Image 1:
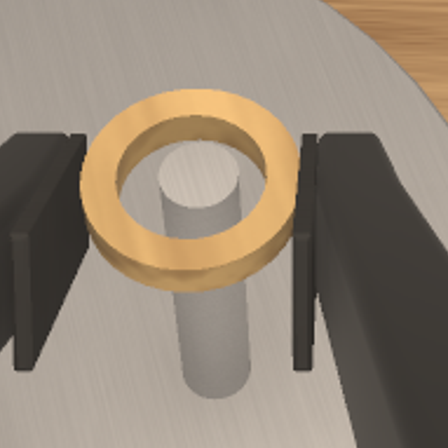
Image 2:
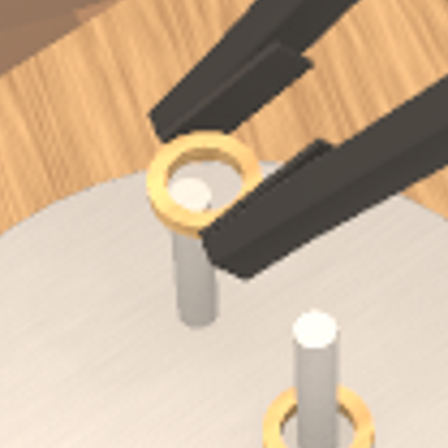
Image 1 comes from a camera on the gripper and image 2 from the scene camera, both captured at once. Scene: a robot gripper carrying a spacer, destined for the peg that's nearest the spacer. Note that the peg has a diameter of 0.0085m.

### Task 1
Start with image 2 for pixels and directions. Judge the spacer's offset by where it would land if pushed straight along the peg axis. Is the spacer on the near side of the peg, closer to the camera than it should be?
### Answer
No
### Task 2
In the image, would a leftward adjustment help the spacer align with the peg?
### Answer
Yes
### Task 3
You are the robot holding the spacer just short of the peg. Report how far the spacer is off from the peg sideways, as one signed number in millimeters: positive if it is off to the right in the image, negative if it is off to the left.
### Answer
+3.3 mm
